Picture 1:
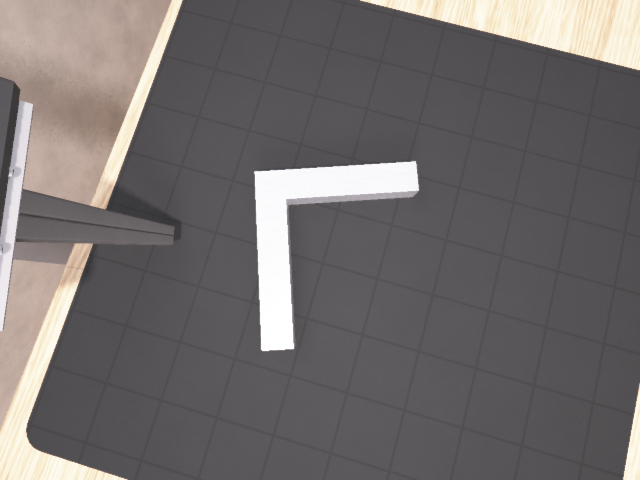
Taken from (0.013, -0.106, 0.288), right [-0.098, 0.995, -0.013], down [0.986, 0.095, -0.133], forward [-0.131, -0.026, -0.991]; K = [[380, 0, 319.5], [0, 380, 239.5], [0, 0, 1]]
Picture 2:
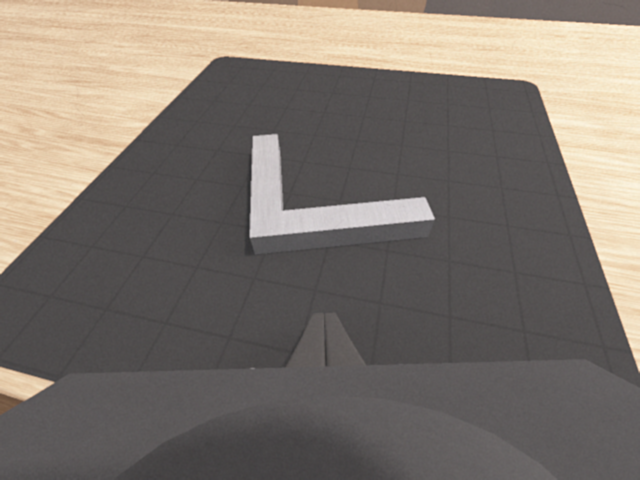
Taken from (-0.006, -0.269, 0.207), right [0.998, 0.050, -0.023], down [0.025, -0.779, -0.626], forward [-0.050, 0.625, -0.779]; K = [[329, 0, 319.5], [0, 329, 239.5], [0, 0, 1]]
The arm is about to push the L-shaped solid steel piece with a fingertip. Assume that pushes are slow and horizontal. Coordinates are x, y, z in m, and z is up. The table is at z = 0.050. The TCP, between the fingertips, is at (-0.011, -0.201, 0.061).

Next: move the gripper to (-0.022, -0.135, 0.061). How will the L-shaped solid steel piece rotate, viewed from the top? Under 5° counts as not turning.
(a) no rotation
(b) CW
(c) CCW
a

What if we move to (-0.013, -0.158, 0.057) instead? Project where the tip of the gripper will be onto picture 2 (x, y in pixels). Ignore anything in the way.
(323, 253)

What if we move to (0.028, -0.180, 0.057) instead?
(399, 290)
